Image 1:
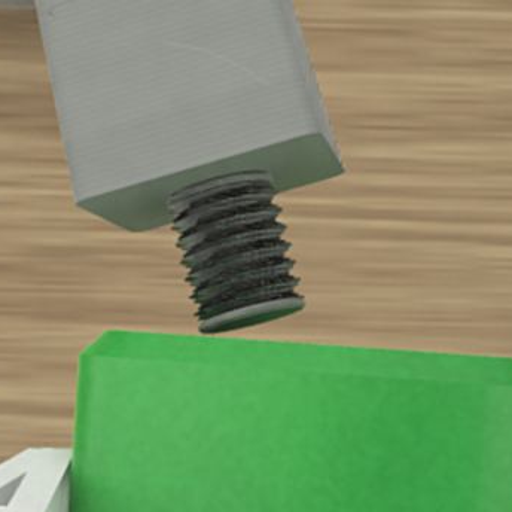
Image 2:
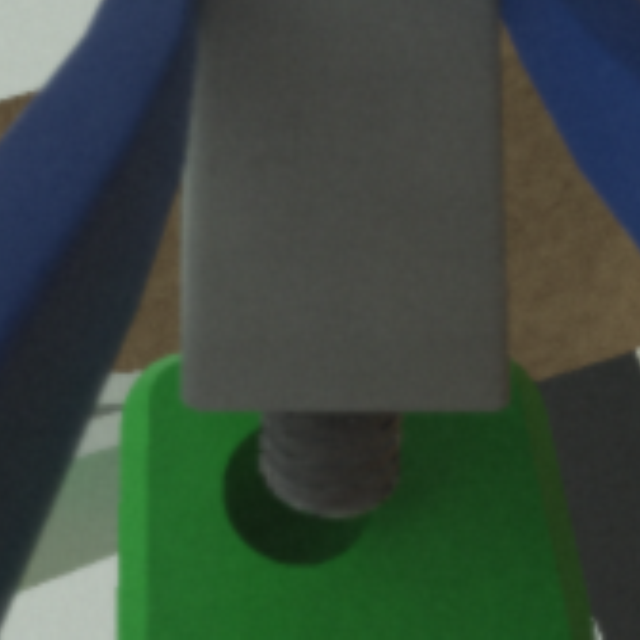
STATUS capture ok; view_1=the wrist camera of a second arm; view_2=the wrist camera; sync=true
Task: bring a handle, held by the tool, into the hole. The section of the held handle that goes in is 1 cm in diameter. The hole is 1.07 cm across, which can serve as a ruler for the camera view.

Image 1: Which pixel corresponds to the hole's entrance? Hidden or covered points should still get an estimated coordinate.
x=250, y=339

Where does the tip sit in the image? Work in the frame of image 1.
x=253, y=320

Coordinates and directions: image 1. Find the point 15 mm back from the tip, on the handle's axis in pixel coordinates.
x=210, y=155

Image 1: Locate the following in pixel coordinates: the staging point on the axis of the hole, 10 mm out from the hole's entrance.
x=258, y=221

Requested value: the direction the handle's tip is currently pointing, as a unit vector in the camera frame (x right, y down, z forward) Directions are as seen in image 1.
[0.25, 0.97, -0.06]

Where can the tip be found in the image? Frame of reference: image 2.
x=330, y=470

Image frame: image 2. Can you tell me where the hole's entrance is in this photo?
x=297, y=489

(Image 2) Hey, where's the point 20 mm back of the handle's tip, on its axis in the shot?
x=333, y=201

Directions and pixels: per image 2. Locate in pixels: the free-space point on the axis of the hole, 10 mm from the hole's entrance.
x=297, y=395

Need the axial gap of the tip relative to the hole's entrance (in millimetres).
1.6

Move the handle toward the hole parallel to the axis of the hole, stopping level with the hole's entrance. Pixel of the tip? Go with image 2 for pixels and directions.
x=330, y=485

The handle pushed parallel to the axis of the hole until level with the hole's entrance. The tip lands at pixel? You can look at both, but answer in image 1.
x=251, y=339

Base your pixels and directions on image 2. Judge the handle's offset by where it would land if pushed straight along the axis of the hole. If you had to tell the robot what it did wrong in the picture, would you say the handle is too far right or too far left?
I'd say it's too far right.

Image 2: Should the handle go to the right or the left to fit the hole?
It should go to the left.

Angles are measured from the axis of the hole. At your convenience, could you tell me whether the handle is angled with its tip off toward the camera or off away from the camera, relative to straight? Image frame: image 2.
Toward

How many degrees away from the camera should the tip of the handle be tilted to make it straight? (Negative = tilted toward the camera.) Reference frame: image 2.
19.0°

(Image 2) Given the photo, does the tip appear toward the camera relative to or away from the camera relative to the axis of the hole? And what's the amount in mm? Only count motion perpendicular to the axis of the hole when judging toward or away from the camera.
0.4 mm away

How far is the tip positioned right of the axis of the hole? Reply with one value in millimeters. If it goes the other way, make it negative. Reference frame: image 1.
+0.1
